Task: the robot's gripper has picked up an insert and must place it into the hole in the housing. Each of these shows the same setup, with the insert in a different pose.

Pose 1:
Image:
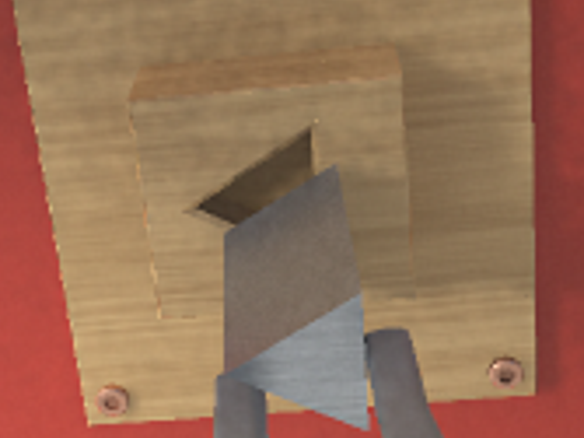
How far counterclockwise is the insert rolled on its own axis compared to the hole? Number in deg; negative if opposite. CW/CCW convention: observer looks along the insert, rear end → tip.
-1

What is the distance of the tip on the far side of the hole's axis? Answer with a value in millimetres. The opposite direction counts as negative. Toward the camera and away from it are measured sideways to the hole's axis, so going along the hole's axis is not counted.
3.4

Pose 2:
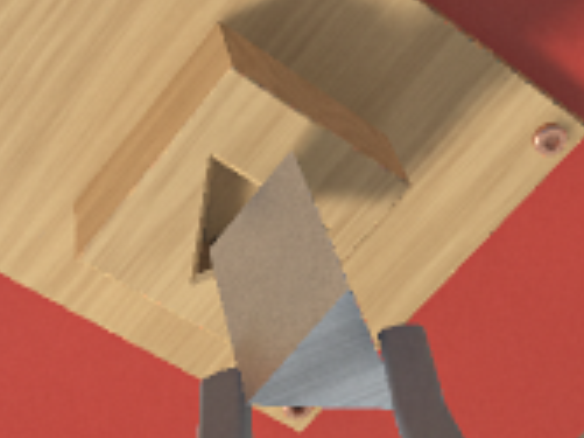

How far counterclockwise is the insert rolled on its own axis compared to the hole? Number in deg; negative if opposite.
-30

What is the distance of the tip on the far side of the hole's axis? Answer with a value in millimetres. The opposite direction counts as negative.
-4.2

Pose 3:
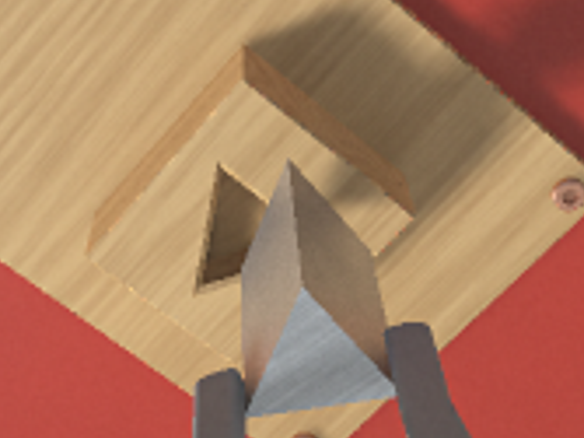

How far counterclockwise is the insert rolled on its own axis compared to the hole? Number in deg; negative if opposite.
-10

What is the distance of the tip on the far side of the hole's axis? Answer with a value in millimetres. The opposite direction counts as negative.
-6.8

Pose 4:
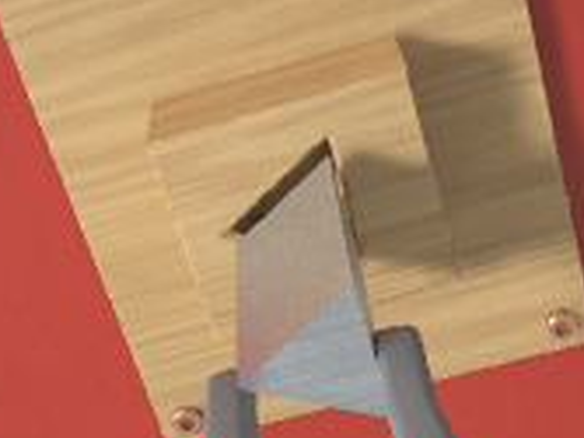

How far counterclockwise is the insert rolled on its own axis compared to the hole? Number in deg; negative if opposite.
0

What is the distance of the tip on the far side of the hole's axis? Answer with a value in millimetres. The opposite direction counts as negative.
0.0

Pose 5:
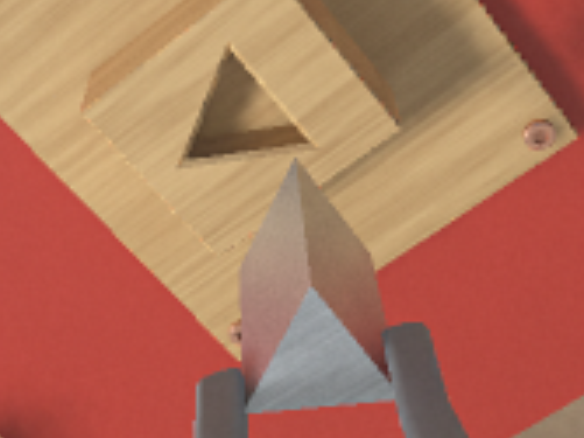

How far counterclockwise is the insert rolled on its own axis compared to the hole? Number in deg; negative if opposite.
-3

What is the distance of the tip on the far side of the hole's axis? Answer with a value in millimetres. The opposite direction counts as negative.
6.2

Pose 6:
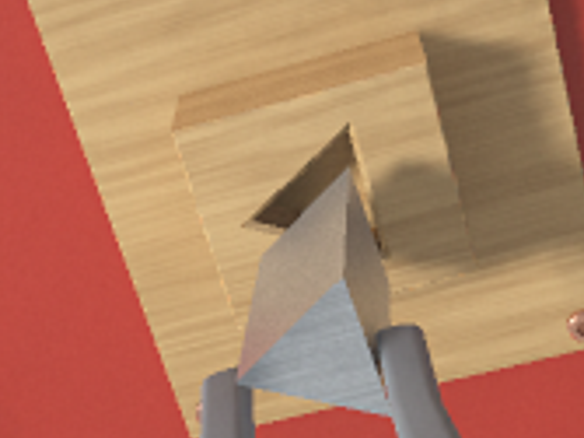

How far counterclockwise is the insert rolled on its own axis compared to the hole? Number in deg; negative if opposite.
3

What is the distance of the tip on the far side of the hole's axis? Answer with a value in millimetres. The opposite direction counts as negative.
1.9

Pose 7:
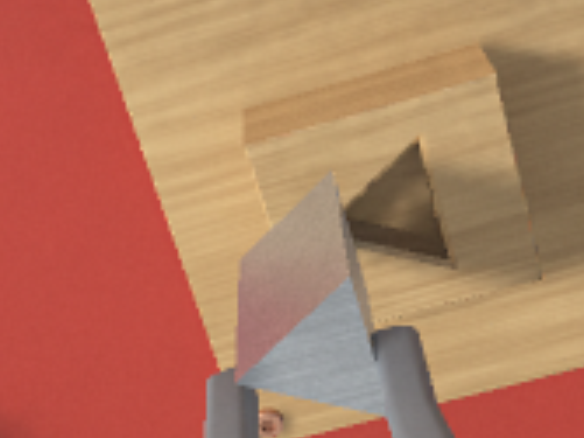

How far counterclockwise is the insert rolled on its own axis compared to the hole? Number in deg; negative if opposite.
0

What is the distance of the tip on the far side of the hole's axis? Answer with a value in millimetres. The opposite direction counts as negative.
-3.3

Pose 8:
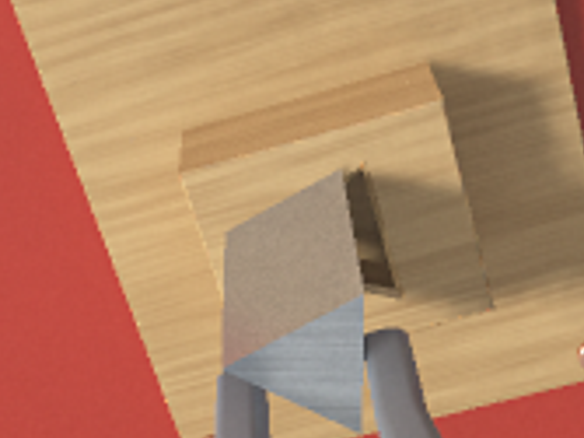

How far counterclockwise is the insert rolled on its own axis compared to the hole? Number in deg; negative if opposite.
-15

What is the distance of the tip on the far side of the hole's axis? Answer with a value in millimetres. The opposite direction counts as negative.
-3.3
